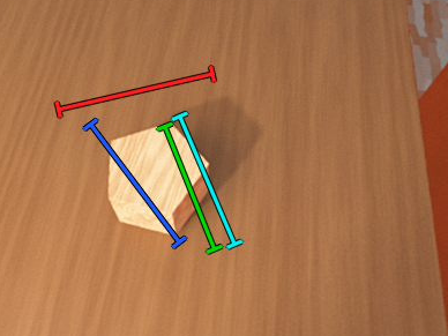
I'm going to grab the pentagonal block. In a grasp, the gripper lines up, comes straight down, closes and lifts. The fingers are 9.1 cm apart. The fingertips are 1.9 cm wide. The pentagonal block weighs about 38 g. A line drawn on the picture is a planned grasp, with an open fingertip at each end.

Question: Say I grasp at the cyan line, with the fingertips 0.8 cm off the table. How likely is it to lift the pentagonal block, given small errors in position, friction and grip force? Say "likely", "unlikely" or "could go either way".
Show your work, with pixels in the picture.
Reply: Open fingertips: (179, 116) and (234, 244)
Way in: clear.
The fingers overlap it by 2.4 cm from their tips.
They meet a corner or a slope.
That's too steep for friction to hold.
Answer: unlikely
